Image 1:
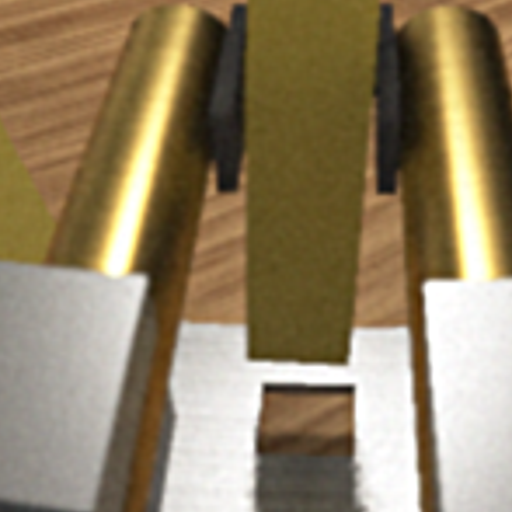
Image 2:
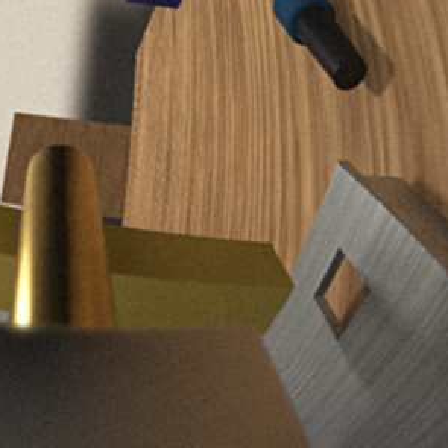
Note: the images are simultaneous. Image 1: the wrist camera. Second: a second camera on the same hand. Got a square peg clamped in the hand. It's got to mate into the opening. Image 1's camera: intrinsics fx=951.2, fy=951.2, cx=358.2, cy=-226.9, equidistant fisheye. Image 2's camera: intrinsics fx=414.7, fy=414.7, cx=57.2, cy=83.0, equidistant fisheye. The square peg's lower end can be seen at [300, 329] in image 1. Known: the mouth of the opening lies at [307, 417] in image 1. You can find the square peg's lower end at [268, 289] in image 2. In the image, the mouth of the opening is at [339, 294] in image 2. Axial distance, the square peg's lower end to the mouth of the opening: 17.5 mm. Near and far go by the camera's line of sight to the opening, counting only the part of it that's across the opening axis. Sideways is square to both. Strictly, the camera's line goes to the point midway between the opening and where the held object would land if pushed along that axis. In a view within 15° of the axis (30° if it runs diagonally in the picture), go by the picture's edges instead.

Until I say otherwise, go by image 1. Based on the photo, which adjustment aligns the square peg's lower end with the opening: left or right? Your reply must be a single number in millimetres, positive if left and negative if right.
-0.3

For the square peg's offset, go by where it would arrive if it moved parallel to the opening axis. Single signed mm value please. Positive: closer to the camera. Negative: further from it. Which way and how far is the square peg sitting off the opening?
-3.8

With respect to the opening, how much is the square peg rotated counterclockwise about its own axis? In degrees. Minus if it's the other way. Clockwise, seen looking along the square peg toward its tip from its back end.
0

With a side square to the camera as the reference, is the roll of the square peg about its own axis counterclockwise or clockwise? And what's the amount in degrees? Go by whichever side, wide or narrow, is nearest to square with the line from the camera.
1° clockwise

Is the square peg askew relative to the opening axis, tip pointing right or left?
left

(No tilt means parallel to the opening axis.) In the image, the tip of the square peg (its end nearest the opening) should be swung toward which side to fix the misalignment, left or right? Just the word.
right
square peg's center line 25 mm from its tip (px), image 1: [305, 204]
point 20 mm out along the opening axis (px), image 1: [303, 336]
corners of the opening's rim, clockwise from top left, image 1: [261, 380], [357, 382], [357, 456], [253, 453]
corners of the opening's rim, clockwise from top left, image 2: [339, 246], [370, 290], [337, 341], [312, 296]
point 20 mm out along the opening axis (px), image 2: [264, 299]
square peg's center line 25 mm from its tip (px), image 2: [159, 282]
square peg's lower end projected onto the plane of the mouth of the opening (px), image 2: [331, 285]
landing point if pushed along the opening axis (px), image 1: [304, 400]
